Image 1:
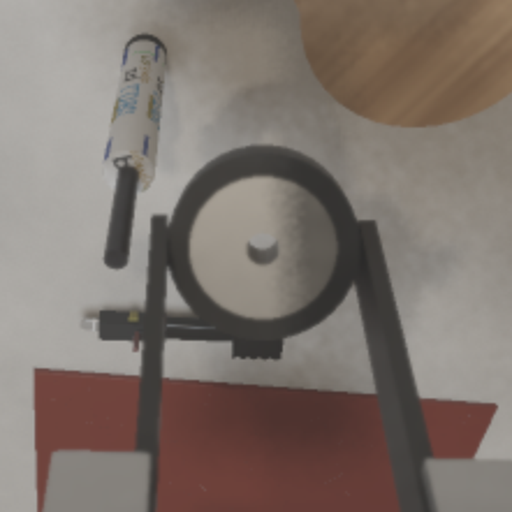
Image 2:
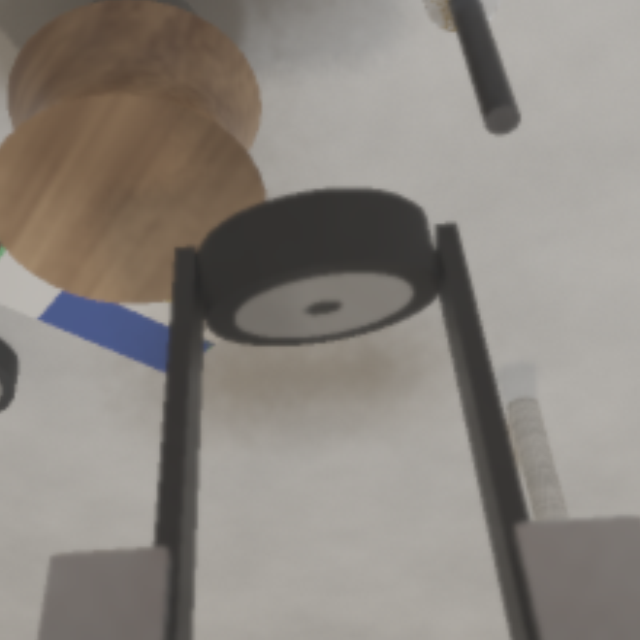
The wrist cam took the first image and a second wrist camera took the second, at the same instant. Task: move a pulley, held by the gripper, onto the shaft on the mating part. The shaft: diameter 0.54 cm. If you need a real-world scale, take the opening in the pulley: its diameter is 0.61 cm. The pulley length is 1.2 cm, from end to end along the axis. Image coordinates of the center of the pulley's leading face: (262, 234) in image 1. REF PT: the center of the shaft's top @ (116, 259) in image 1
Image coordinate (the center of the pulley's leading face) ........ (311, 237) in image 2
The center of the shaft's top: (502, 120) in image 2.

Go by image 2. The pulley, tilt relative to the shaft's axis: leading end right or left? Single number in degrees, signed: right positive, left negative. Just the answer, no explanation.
-1
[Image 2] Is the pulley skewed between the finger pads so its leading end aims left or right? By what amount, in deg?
5° left
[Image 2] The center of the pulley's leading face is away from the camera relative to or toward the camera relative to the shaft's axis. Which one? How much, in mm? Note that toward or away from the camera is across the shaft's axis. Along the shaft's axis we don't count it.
9.1 mm away
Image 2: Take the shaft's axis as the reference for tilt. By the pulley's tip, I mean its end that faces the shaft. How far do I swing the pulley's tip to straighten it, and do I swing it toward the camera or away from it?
23°, away from the camera
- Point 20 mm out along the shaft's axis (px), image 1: (106, 324)
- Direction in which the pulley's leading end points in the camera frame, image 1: [0.07, -0.24, 0.97]
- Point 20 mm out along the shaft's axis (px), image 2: (532, 212)
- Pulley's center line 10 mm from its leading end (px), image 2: (321, 298)
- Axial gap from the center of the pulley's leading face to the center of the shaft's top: 6.9 mm
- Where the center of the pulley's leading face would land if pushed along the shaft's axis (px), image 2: (308, 207)
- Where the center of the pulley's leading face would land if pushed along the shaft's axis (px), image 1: (260, 213)
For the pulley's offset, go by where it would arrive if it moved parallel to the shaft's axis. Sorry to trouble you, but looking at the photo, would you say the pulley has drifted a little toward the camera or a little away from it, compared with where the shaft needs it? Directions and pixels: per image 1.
toward
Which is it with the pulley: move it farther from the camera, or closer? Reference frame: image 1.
Move it farther from the camera, 13.5 mm.
